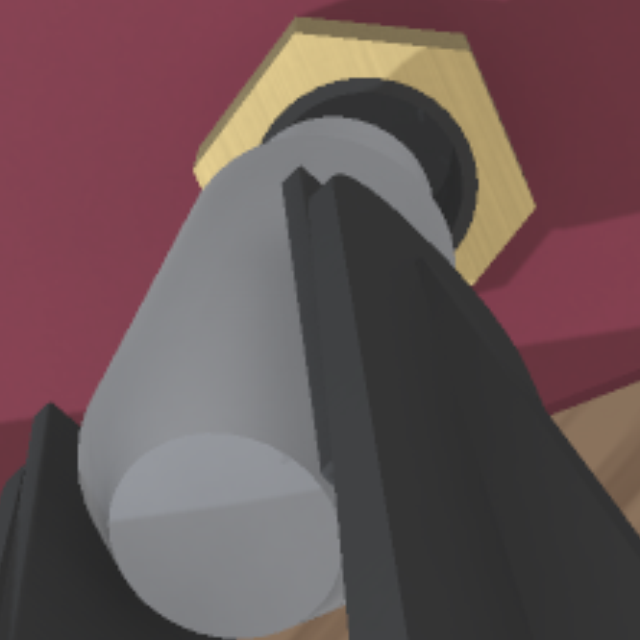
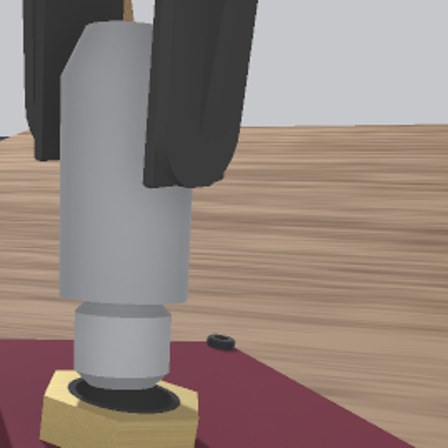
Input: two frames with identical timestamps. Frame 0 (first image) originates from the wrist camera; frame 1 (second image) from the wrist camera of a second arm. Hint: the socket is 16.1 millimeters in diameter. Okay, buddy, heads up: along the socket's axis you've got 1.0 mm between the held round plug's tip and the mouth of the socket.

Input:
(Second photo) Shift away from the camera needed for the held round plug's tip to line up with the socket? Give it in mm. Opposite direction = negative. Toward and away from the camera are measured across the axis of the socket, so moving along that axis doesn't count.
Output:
-1.9
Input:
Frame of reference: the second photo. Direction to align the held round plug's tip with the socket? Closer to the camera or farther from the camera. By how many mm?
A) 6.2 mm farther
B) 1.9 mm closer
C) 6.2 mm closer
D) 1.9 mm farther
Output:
B
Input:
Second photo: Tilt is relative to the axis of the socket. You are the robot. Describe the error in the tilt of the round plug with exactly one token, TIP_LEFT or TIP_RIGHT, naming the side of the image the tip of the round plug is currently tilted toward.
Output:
TIP_RIGHT
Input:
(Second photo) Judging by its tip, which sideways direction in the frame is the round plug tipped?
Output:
Right
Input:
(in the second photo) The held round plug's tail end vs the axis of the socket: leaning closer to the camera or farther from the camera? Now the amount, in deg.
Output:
7 deg farther
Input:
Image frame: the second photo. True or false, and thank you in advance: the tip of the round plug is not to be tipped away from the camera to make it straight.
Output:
False
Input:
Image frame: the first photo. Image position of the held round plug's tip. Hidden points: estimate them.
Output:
(339, 198)
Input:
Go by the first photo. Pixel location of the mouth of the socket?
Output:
(363, 188)
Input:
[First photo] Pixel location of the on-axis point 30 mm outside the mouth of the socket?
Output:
(371, 305)
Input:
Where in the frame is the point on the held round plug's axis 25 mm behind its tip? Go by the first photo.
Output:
(296, 326)
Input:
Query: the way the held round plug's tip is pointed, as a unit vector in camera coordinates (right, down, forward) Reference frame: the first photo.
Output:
[0.20, -0.39, 0.90]
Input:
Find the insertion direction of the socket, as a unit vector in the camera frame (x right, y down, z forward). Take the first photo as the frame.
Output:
[0.08, -0.30, 0.95]
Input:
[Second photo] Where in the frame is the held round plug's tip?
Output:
(121, 383)
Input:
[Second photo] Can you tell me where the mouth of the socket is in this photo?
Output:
(124, 393)
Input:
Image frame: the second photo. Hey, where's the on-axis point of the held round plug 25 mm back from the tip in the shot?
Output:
(125, 227)
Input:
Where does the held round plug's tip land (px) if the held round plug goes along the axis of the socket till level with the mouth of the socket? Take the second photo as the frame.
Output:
(120, 389)
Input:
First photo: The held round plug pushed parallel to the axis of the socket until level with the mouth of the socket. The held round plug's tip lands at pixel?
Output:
(339, 195)
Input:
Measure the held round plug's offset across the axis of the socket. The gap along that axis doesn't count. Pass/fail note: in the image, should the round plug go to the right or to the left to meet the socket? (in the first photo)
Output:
To the right
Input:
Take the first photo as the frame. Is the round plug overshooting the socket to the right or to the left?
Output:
left
